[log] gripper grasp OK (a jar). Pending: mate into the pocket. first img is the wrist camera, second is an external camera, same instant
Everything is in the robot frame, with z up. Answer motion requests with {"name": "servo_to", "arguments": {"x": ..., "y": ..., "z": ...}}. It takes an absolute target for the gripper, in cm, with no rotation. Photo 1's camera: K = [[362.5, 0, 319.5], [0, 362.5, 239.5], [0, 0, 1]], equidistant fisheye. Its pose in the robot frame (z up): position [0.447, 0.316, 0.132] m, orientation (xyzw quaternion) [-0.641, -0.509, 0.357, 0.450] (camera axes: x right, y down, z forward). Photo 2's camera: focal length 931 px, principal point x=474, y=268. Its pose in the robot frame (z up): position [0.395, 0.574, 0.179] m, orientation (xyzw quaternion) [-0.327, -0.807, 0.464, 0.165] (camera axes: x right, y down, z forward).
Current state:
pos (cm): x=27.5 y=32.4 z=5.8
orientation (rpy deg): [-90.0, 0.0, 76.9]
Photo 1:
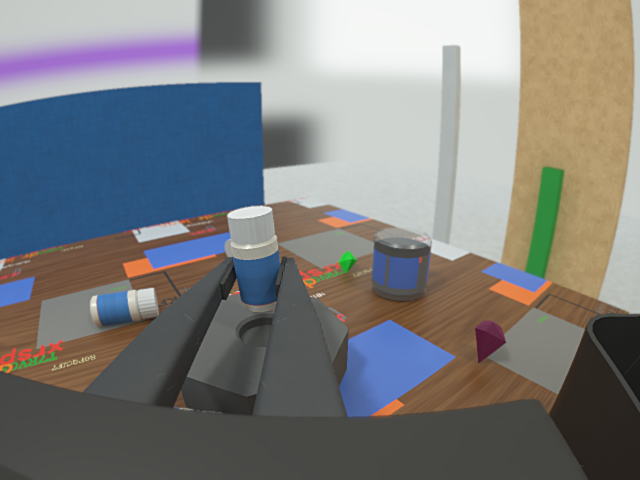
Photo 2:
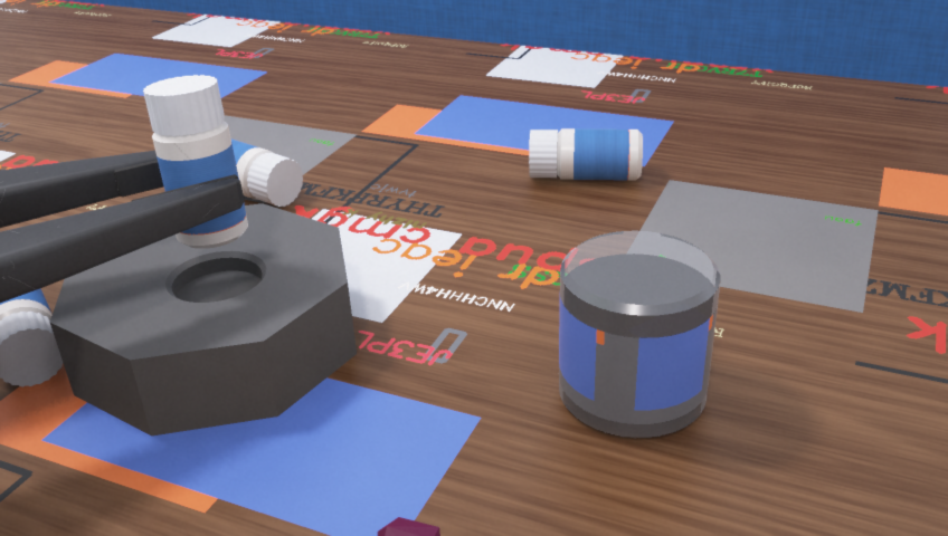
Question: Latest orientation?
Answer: [-90.0, 0.0, 76.9]
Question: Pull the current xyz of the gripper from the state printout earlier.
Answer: x=27.5 y=32.4 z=5.8
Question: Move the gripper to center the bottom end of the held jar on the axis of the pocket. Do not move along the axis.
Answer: {"name": "servo_to", "arguments": {"x": 27.7, "y": 32.4, "z": 5.8}}
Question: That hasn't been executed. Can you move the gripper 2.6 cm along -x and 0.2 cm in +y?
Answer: {"name": "servo_to", "arguments": {"x": 24.9, "y": 32.6, "z": 5.8}}
